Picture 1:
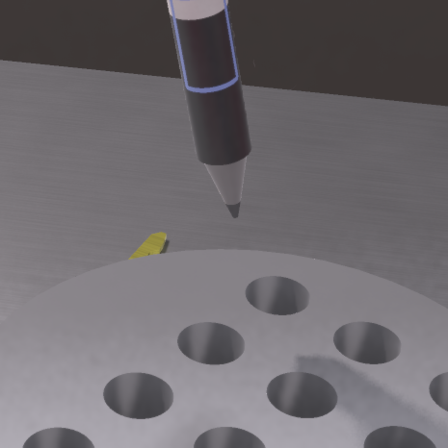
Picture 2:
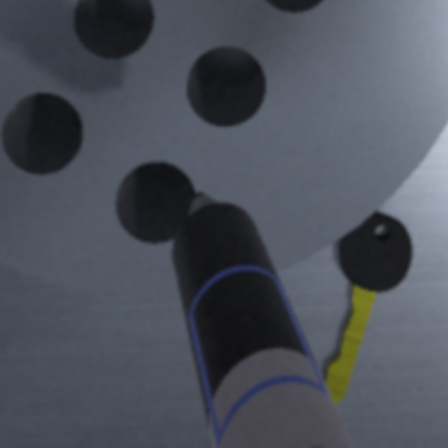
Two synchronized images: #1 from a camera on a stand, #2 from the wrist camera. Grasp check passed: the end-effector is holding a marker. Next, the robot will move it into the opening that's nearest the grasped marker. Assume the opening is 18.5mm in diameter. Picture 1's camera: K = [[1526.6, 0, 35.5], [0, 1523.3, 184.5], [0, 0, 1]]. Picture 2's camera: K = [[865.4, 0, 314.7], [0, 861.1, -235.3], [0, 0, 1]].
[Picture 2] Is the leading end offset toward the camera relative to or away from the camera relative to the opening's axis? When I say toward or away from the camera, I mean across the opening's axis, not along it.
away
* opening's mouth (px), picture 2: x=226, y=86
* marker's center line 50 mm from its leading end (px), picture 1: x=206, y=50
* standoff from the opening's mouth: 36.6 mm
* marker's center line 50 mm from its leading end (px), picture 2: x=249, y=352
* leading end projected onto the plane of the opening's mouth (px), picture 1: x=224, y=324
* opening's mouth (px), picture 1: x=211, y=343
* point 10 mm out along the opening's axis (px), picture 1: x=213, y=314

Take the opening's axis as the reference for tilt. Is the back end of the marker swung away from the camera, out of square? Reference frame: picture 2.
No

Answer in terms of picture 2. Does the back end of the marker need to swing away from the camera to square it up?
Yes
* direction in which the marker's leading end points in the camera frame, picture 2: [-0.26, 0.06, 0.96]
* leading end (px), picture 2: x=199, y=195
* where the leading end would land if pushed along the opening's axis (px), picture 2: x=214, y=125
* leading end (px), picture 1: x=235, y=216
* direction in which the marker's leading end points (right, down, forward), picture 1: [0.21, 0.84, 0.50]

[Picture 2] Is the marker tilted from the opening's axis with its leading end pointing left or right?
left
